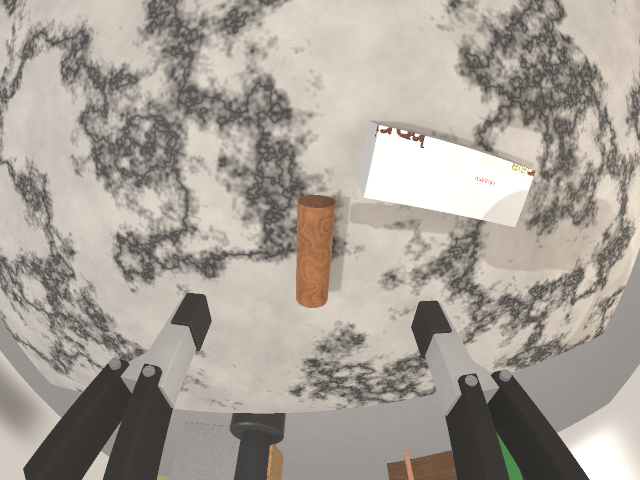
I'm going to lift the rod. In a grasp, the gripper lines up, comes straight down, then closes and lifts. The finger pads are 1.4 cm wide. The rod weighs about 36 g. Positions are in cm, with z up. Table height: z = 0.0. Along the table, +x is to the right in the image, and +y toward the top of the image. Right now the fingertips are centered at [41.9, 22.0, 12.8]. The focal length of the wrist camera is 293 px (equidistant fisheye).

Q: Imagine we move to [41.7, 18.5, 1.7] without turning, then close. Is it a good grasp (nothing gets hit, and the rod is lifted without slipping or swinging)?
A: Yes.
